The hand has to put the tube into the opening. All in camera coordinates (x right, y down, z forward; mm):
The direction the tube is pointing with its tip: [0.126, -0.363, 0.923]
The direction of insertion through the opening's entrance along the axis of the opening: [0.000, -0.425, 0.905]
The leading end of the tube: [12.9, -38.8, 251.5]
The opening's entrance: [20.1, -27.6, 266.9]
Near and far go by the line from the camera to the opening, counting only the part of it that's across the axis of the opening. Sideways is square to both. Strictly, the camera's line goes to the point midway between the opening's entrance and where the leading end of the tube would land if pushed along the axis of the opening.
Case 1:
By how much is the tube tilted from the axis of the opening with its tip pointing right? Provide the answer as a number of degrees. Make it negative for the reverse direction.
+6
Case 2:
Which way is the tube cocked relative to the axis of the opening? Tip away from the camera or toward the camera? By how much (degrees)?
away, 5°
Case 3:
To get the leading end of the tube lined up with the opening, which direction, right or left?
right
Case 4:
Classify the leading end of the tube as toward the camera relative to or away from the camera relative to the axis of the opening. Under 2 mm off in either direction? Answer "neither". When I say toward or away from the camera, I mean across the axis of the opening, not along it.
toward
